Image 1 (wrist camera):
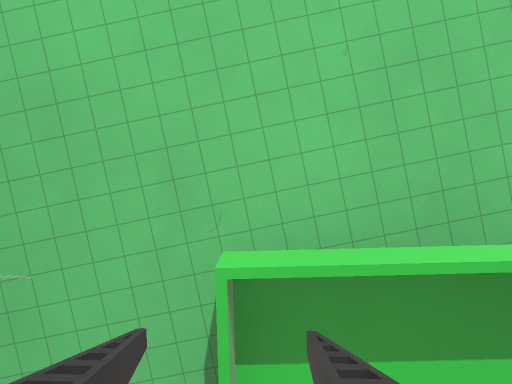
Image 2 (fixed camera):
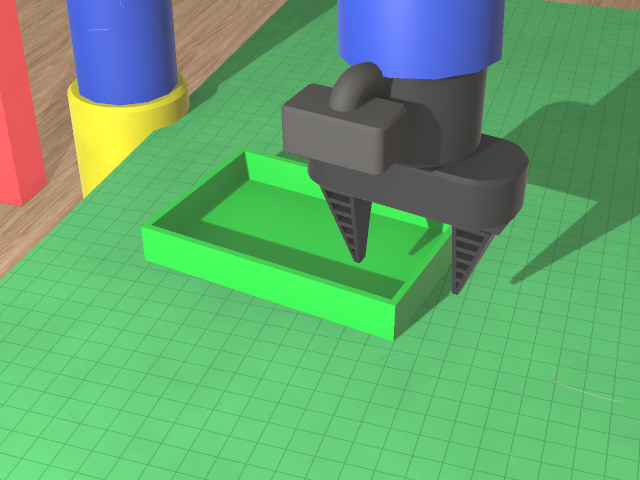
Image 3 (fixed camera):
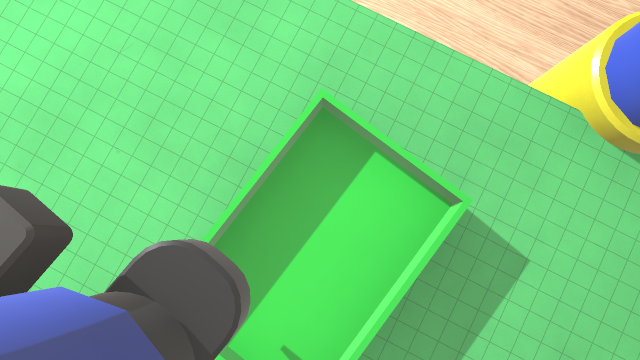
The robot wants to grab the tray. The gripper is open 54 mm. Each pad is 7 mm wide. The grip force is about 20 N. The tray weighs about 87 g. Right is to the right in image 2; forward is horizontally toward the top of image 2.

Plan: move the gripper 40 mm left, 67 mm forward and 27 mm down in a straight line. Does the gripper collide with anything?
Yes.
